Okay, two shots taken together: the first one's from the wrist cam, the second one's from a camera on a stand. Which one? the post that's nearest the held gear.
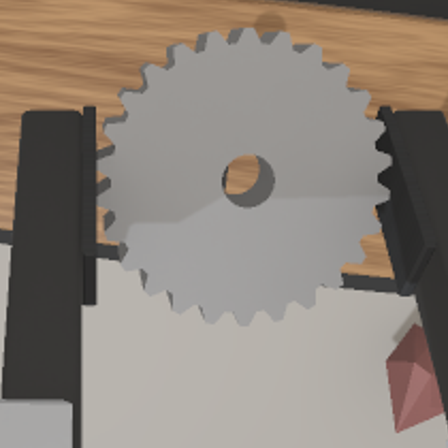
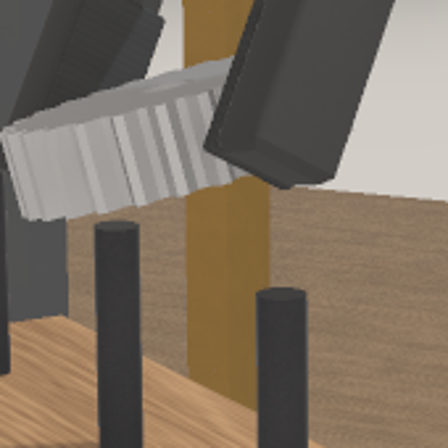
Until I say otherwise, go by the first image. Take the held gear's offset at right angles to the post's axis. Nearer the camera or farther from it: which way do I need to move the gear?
Farther from it.
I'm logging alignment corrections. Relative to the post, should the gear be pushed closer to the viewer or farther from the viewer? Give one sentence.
It should be pushed farther from the viewer.
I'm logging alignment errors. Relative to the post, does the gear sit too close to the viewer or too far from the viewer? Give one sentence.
It sits too close to the viewer.
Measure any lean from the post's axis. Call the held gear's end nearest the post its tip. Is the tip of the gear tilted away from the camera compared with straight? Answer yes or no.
yes
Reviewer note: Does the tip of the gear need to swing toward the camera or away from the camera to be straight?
The tip needs to swing 11° toward the camera.
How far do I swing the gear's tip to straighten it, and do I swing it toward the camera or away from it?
11°, toward the camera
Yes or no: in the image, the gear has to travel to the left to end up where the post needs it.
Yes
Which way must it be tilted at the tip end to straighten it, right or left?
right
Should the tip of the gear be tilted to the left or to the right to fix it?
The tip should be tilted to the right.
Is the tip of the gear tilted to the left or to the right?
The tip is tilted to the left.
